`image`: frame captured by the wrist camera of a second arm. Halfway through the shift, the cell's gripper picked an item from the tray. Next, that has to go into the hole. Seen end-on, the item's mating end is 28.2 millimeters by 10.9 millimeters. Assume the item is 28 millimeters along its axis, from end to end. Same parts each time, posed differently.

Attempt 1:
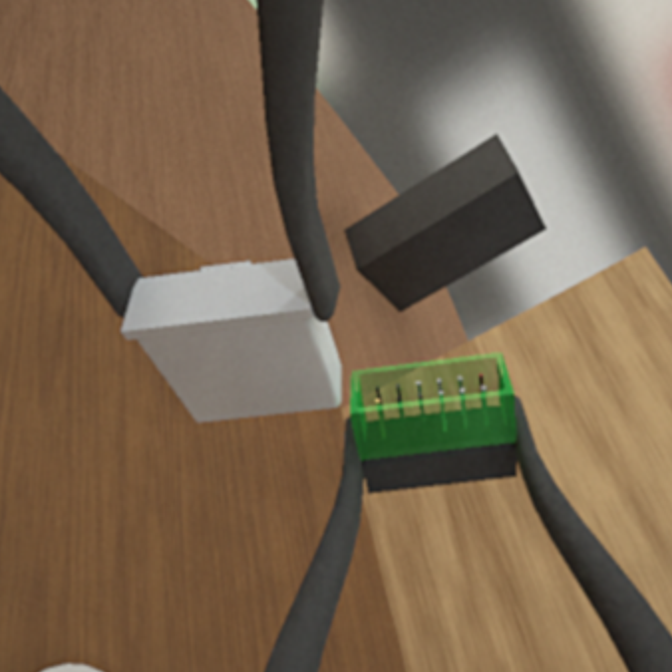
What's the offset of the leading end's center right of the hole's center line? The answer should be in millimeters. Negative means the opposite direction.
-31
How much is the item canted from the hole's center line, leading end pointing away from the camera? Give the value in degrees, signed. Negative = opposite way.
18
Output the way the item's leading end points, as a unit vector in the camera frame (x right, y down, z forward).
[0.13, 0.60, 0.79]

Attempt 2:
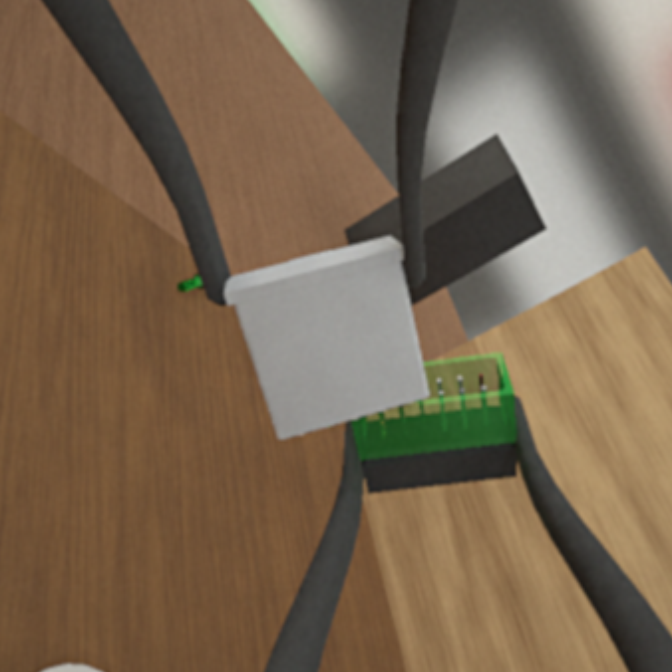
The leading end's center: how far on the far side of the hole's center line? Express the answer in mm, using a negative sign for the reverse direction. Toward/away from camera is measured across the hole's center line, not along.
-7
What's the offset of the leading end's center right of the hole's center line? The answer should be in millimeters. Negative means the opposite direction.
-15
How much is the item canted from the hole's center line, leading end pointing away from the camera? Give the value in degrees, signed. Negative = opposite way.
-12
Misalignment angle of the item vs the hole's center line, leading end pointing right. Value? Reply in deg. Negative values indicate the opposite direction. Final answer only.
3
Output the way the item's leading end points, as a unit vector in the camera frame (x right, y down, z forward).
[0.21, 0.90, 0.39]

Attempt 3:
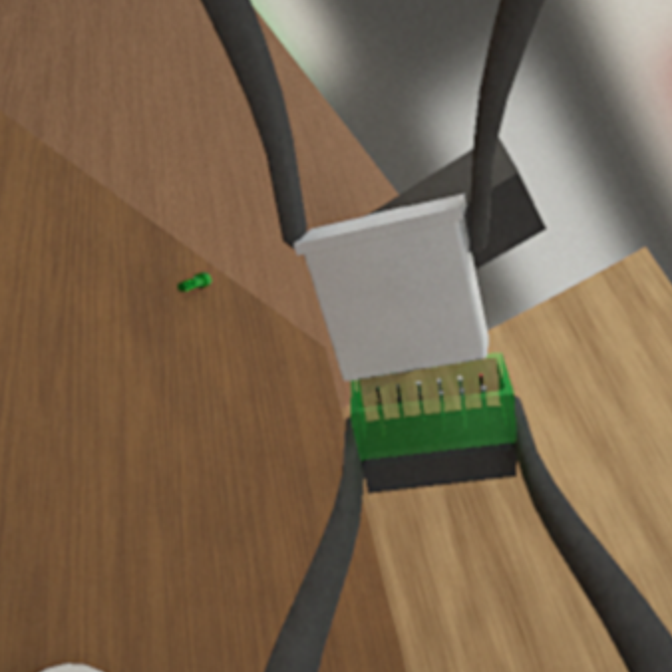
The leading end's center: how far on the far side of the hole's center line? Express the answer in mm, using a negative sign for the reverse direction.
2
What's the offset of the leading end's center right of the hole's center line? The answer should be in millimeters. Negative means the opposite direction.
-2
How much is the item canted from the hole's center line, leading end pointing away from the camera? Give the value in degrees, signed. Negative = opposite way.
-11
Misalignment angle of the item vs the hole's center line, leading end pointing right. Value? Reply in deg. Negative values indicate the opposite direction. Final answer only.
6
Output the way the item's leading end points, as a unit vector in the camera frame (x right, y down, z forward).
[0.25, 0.89, 0.39]

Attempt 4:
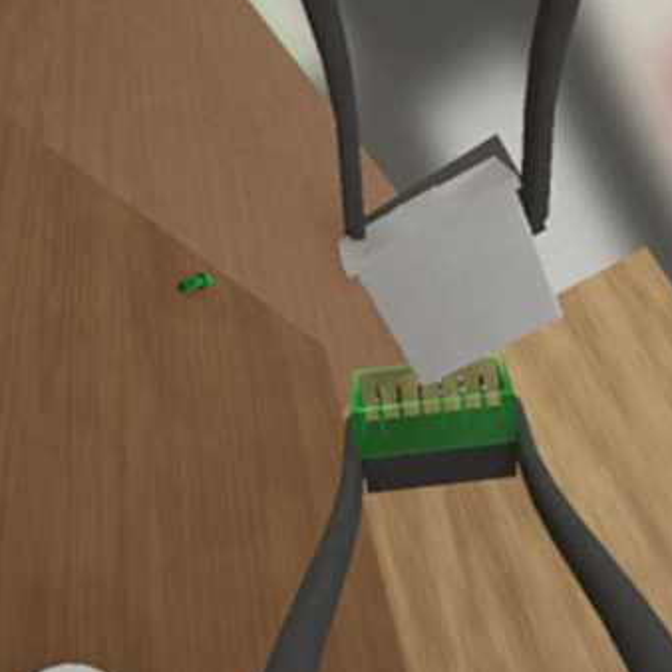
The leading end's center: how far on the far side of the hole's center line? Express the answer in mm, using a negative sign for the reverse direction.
-1
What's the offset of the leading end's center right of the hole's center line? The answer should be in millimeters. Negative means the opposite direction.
11
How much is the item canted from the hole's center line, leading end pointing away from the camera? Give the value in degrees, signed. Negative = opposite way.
3
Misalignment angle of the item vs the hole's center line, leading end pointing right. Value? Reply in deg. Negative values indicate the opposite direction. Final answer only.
18
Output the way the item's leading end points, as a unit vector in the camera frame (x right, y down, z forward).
[0.44, 0.71, 0.54]

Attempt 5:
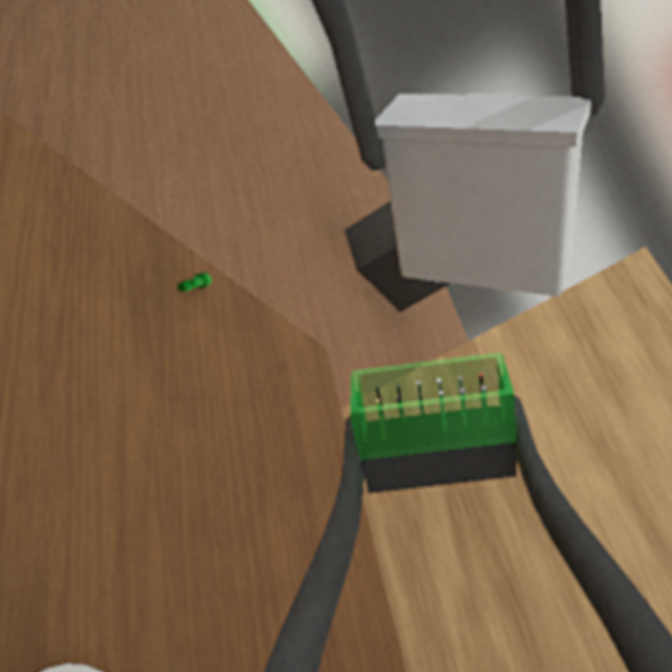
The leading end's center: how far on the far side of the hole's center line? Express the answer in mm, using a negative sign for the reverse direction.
1
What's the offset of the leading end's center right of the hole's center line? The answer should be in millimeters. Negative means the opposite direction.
12
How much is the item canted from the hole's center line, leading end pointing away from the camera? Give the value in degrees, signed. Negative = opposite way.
9
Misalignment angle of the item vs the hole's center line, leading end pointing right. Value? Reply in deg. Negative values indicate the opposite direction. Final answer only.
0
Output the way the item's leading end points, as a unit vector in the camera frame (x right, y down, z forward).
[0.13, 0.71, 0.69]

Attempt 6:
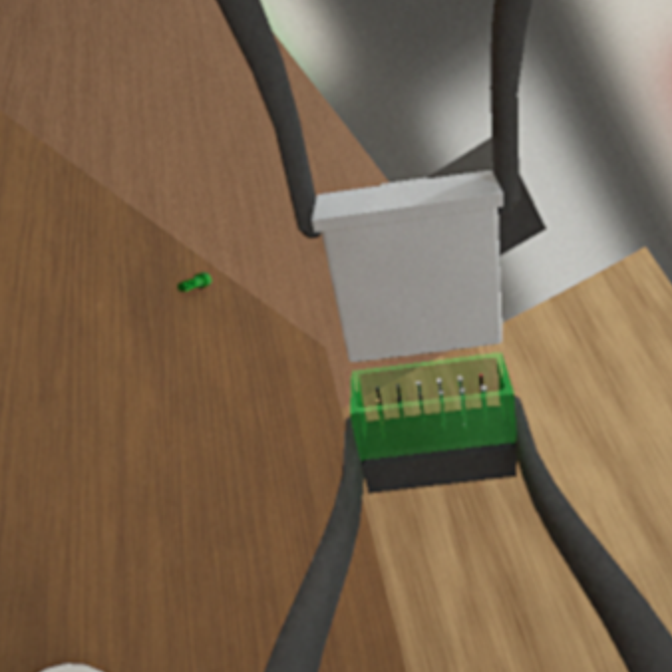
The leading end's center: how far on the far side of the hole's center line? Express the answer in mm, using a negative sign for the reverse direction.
0
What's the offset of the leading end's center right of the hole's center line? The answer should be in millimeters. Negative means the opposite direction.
0
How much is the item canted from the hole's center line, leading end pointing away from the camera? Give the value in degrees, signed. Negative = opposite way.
0
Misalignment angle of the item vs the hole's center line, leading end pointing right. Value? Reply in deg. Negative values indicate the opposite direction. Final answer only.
0
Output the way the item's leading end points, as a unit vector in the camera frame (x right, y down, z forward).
[0.13, 0.81, 0.57]

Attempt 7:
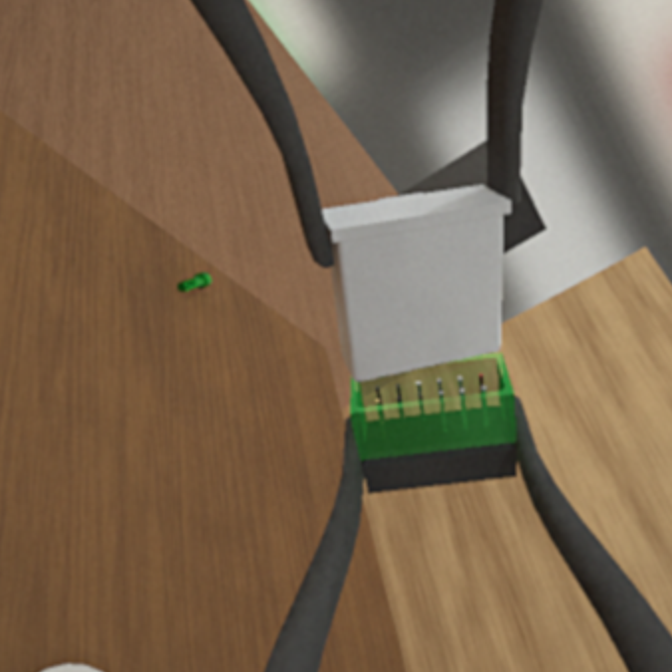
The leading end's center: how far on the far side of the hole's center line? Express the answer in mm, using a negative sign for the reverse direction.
-2
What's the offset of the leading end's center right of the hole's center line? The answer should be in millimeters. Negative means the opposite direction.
-1
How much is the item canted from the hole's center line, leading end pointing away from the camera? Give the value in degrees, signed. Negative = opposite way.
-4
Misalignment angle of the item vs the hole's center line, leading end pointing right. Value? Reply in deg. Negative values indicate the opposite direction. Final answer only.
-4
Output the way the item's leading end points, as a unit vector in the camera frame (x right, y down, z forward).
[0.07, 0.86, 0.51]

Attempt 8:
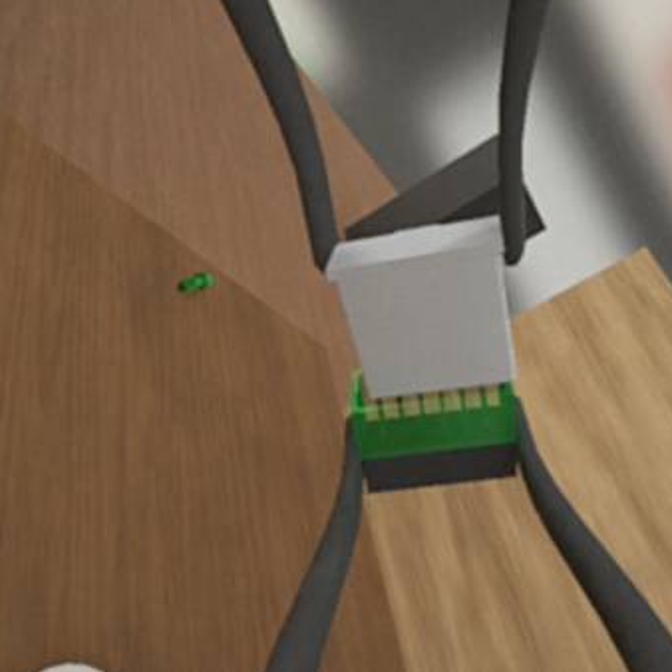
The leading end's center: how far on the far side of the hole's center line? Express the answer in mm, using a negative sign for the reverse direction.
0
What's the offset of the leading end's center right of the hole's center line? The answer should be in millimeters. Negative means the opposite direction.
3
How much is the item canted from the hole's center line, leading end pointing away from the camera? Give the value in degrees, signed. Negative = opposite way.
-2
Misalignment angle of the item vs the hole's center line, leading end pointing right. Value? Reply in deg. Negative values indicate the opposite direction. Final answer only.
5
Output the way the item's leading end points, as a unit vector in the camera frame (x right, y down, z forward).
[0.21, 0.82, 0.53]
